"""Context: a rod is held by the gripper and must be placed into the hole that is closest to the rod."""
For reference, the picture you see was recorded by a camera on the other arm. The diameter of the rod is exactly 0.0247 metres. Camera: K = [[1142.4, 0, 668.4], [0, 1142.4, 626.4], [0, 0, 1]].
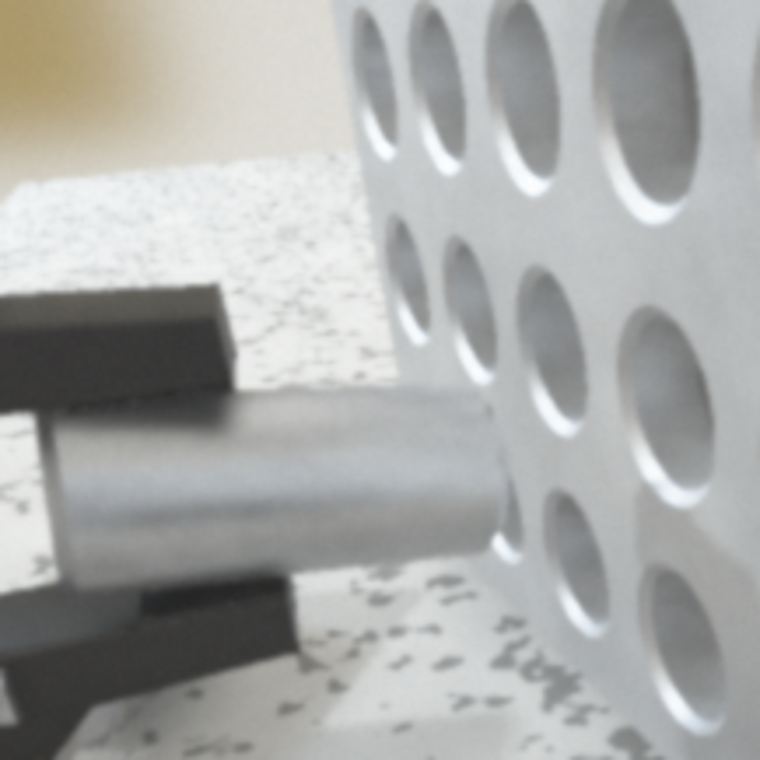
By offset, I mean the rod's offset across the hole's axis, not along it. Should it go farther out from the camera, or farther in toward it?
Farther in toward the camera, 13.2 mm.
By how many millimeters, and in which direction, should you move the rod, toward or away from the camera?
13.2 mm toward the camera
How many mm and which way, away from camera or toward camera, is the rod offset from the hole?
13.2 mm away from the camera.
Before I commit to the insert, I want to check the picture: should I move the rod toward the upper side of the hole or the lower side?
Move it toward the upper side in the picture.
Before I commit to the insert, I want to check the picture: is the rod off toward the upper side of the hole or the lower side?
It's off toward the lower side in the picture.
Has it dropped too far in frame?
Yes
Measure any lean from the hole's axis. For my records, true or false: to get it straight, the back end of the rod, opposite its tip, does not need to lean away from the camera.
False
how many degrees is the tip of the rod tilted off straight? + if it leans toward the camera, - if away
-3°
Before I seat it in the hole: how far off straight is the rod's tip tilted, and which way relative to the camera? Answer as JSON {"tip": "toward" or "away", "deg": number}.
{"tip": "away", "deg": 3}
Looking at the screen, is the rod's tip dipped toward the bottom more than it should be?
Yes
